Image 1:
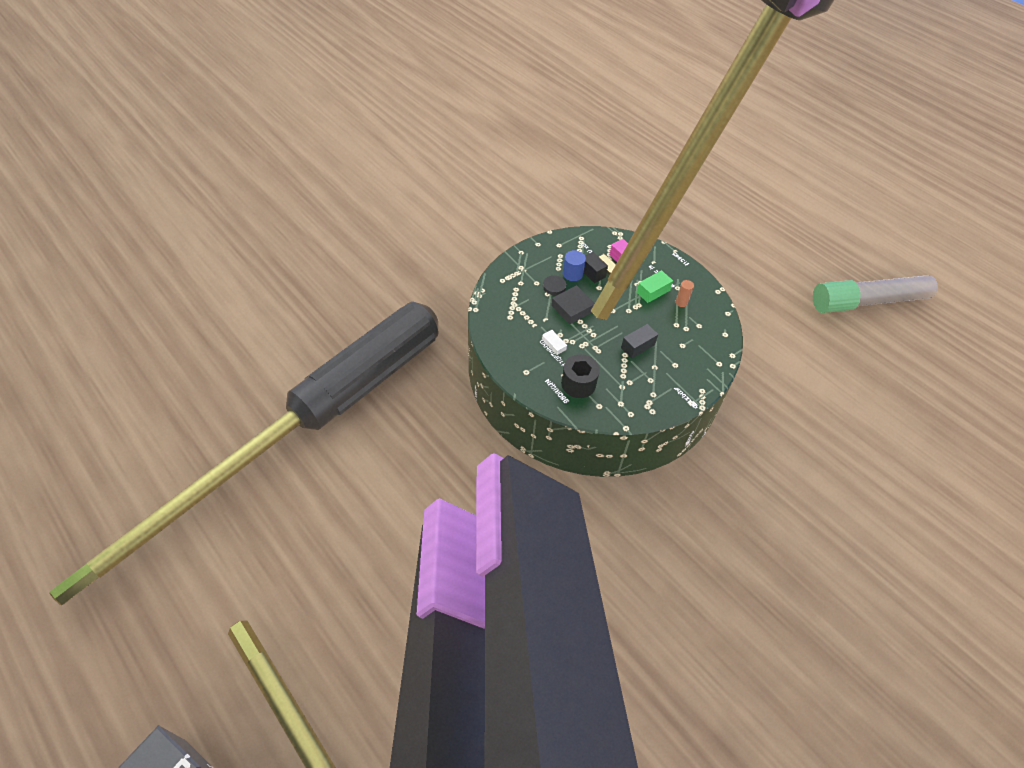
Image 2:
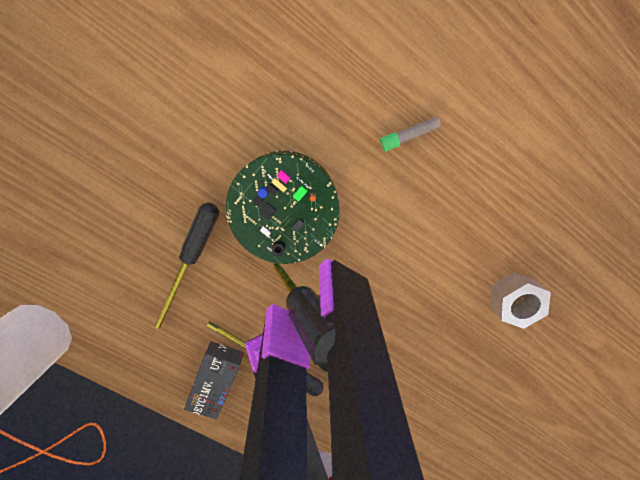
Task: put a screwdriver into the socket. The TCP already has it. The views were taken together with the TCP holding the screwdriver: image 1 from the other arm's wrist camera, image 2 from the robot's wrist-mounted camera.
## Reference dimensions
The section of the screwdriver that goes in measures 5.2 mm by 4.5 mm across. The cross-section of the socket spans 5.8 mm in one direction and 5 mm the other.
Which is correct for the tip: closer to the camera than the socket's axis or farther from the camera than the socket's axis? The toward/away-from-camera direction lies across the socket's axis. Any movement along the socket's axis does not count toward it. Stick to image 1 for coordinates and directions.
Closer
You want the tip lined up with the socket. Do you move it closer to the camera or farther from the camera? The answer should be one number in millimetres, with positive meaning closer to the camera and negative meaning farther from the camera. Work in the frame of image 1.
-1.6
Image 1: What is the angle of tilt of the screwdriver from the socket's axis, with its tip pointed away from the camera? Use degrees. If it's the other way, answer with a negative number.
-13
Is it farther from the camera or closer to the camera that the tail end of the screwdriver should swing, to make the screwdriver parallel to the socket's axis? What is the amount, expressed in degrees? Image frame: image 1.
Closer, 13 deg
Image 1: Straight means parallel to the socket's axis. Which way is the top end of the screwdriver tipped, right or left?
It's tipped right.
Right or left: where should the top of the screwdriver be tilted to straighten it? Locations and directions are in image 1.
left
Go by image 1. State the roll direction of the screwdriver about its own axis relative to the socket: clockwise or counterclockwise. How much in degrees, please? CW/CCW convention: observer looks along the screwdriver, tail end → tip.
Clockwise, 1 deg
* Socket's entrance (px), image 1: [581, 368]
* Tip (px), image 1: [599, 313]
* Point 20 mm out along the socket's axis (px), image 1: [591, 319]
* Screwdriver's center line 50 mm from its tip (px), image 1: [709, 128]
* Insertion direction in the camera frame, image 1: [-0.04, 0.59, 0.81]
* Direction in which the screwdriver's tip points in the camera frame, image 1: [-0.35, 0.67, 0.66]
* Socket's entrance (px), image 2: [278, 249]
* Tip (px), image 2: [276, 266]
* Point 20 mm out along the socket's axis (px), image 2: [274, 261]
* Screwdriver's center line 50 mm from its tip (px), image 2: [290, 286]
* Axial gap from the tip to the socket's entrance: 24.4 mm
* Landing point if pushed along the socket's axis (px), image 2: [280, 251]
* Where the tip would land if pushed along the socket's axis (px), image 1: [586, 374]
